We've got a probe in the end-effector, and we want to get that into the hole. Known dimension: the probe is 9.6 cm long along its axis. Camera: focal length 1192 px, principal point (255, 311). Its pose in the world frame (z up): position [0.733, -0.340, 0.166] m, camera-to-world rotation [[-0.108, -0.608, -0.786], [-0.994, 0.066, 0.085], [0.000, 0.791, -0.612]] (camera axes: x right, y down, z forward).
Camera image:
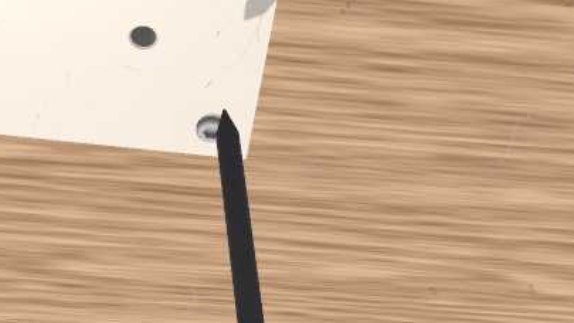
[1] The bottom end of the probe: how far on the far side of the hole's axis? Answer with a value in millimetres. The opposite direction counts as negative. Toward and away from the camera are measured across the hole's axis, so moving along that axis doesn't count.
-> 1
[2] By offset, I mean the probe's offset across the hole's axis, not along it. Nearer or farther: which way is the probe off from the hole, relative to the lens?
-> Farther
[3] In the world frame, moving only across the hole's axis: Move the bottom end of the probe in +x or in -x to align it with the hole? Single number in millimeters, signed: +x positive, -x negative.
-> 3
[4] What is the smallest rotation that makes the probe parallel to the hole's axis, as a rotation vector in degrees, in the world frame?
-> [-6, 1, 0]
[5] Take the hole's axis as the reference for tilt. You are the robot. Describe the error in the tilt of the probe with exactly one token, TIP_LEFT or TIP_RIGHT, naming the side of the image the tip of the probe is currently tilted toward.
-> TIP_LEFT
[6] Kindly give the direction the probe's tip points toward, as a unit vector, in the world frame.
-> [0.01, 0.10, -0.99]
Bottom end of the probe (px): (224, 110)
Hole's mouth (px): (143, 37)
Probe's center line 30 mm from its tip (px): (248, 305)
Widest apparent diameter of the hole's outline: 26 px
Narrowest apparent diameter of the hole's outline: 20 px
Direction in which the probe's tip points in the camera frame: [-0.10, -0.79, 0.61]
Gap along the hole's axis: 11 mm
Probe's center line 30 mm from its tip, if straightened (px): (219, 306)
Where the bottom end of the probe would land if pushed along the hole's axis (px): (225, 51)
